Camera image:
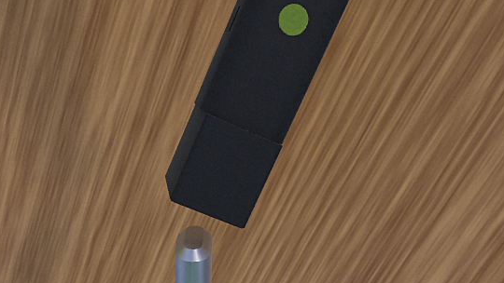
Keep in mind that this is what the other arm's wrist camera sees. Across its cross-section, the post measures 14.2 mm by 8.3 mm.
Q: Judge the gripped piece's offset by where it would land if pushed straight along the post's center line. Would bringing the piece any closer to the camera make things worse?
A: Yes
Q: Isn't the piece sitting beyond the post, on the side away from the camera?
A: No
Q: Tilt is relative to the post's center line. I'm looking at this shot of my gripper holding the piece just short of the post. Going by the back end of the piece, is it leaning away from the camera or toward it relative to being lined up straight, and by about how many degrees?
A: Away from the camera, 16.7°
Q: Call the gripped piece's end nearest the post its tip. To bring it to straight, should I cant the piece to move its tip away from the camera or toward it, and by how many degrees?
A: Tip away from the camera, 16.7°
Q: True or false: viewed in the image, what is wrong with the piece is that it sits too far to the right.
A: True
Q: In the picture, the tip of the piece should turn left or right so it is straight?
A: right
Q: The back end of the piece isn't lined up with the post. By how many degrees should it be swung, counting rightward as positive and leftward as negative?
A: -22.7°
